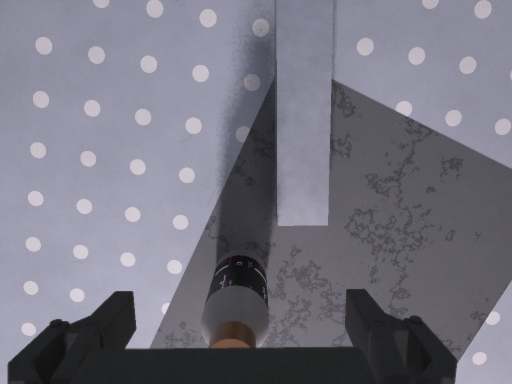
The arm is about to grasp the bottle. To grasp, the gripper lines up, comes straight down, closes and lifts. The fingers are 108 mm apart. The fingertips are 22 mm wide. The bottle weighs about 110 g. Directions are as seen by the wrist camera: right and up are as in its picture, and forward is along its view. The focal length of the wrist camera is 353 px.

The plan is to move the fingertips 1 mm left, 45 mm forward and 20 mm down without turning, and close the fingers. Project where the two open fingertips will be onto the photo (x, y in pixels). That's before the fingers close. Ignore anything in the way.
[157, 318] and [326, 316]

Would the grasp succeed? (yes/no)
yes

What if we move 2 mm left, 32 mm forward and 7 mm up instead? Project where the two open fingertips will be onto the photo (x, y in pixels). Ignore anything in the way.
[150, 281] and [328, 279]

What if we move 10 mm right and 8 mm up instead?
[154, 296] and [364, 293]

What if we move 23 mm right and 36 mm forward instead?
[192, 291] and [368, 289]

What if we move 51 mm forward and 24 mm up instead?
[161, 248] and [325, 246]
